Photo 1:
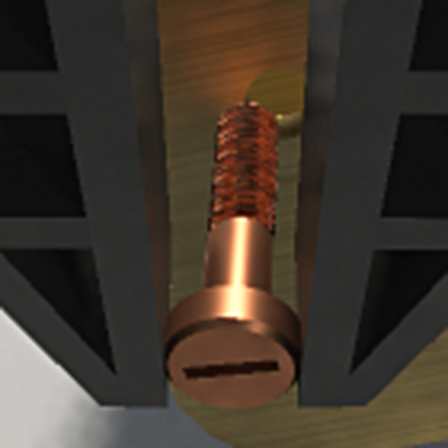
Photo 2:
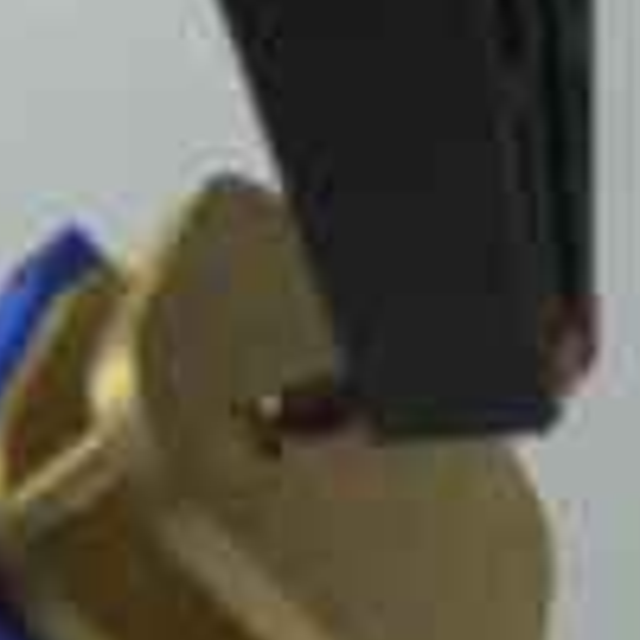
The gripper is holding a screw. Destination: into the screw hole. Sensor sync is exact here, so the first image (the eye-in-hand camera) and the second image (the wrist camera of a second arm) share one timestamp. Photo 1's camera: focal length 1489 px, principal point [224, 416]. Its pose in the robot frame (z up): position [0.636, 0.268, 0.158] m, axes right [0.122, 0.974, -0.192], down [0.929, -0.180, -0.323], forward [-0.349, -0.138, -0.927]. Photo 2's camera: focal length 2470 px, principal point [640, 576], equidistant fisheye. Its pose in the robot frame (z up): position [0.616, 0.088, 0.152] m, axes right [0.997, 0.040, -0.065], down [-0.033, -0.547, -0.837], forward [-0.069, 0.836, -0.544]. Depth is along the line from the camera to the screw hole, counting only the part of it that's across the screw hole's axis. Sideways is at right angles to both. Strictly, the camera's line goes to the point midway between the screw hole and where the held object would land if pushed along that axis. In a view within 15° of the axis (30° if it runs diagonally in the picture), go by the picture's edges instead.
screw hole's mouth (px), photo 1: [282, 103]
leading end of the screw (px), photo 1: [248, 126]
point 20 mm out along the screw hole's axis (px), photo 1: [290, 226]
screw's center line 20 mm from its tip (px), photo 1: [234, 320]
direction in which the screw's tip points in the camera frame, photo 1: [0.06, -0.79, 0.61]
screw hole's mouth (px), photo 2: [259, 430]
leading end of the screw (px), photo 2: [283, 418]
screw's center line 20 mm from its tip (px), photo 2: [507, 350]
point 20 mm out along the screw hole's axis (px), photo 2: [445, 297]
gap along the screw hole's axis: 3.7 mm
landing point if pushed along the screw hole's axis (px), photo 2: [250, 443]
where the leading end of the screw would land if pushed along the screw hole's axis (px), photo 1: [248, 106]
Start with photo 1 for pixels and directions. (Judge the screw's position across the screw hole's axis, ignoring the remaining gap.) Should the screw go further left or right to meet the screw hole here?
right
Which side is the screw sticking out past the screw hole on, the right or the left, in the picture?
left
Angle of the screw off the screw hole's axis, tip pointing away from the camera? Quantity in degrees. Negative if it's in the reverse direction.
-16
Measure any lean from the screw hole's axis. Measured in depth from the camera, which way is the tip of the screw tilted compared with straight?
Toward the camera
